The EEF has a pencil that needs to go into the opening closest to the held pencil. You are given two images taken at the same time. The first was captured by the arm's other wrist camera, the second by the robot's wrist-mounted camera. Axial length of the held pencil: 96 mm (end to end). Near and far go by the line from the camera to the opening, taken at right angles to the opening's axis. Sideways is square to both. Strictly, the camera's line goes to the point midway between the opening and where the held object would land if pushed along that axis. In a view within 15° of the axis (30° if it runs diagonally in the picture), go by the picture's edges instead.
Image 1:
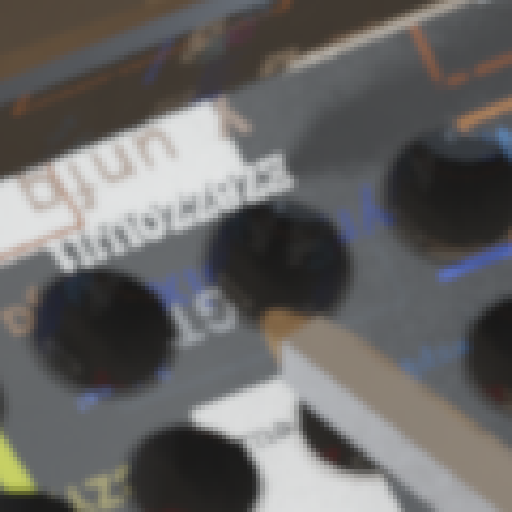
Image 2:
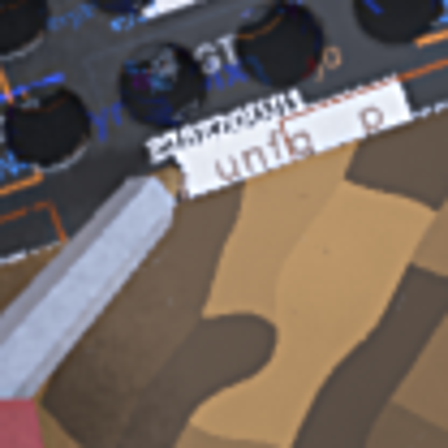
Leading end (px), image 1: (259, 312)
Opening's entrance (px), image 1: (277, 266)
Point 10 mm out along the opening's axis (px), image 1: (267, 302)
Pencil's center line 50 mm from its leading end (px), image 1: (492, 494)
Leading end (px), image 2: (180, 165)
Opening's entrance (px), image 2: (164, 88)
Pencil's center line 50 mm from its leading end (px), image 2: (46, 319)
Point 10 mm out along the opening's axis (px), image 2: (174, 110)
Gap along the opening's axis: 21.8 mm
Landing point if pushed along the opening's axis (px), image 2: (158, 110)
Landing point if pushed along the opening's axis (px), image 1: (282, 232)
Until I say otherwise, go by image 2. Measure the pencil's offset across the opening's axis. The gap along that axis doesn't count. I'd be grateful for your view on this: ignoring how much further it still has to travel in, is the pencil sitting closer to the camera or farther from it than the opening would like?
farther
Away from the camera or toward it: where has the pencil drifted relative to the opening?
Away from it
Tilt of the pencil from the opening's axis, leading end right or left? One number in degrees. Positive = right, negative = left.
29
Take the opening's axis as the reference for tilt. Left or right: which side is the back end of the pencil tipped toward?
Left
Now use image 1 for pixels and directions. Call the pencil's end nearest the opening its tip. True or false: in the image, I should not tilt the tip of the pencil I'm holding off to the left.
True
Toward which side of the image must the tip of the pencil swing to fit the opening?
Right
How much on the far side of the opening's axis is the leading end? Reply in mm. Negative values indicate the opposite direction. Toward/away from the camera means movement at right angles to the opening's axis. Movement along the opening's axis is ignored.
-4.5
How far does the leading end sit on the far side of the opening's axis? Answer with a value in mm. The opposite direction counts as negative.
-4.5
